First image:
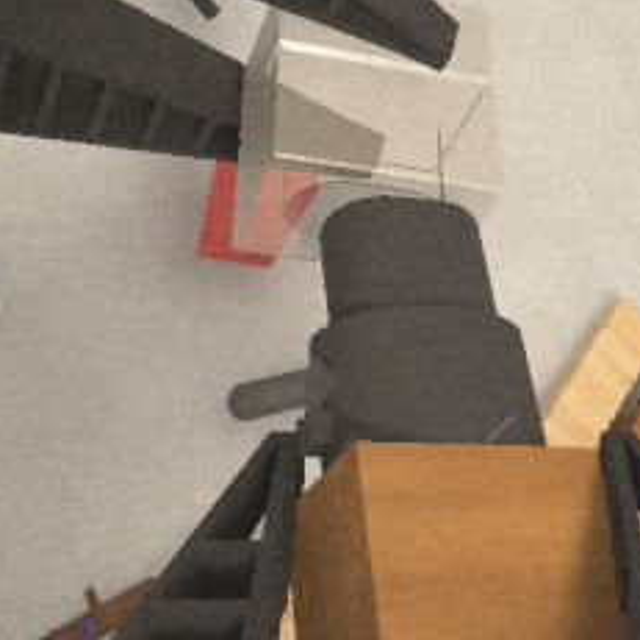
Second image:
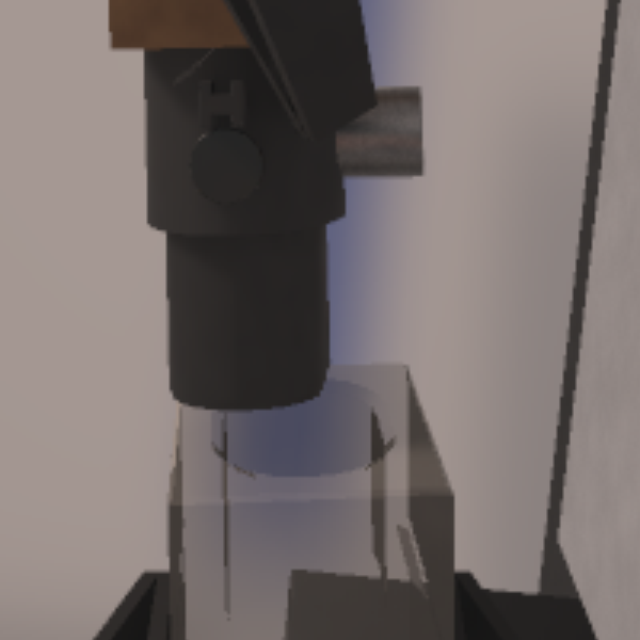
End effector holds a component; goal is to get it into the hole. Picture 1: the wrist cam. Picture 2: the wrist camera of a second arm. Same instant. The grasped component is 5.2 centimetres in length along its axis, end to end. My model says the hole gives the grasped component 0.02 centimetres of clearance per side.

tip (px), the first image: (398, 226)
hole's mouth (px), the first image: (365, 222)
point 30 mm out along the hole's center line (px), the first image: (367, 452)
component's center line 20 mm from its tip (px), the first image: (423, 378)
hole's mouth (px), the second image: (301, 422)
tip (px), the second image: (252, 383)
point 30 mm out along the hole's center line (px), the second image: (295, 100)
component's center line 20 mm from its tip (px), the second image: (246, 169)
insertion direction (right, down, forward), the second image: [0.02, 0.99, 0.10]
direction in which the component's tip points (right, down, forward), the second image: [0.03, 1.00, -0.03]
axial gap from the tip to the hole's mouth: 3 mm
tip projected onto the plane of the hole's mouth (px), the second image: (252, 412)
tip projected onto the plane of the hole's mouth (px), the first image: (397, 207)

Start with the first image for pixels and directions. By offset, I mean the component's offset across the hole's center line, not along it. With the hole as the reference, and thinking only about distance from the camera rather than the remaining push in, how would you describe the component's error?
Closer to the camera than the target

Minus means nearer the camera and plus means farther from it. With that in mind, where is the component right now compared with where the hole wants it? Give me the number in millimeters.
-3 mm

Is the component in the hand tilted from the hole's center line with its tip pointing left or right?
left

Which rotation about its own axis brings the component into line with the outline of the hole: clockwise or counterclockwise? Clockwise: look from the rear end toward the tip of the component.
counterclockwise

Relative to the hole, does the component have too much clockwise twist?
Yes.

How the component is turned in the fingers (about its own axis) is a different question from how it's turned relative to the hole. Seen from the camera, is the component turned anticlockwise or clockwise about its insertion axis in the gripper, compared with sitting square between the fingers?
Clockwise

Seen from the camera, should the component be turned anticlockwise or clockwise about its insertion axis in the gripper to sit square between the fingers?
Anticlockwise

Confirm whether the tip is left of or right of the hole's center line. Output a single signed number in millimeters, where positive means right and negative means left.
4

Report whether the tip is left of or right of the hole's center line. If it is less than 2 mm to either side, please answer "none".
right

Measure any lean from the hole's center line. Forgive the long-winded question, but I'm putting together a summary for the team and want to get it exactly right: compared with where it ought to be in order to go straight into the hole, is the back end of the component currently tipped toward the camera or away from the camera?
Away

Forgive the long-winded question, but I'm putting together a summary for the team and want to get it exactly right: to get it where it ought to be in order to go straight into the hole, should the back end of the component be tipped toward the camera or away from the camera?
Toward

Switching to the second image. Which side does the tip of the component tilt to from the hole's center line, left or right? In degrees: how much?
0°

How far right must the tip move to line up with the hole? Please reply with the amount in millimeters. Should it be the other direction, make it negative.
4

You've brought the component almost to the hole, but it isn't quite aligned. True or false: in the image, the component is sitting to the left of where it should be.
True
